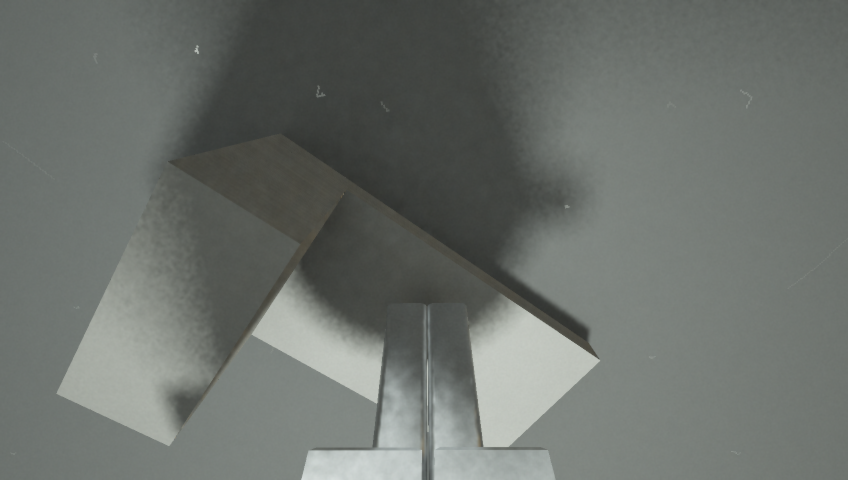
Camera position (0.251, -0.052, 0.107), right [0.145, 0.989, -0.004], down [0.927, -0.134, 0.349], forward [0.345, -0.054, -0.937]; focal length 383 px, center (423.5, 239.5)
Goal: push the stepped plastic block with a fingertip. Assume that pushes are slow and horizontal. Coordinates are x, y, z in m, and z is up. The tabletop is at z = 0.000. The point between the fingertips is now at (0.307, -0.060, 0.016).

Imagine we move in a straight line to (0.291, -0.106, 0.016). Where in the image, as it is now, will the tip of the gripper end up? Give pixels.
(246, 289)

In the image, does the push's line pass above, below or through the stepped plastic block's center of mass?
Through it

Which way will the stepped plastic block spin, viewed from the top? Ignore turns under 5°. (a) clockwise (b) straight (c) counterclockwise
b
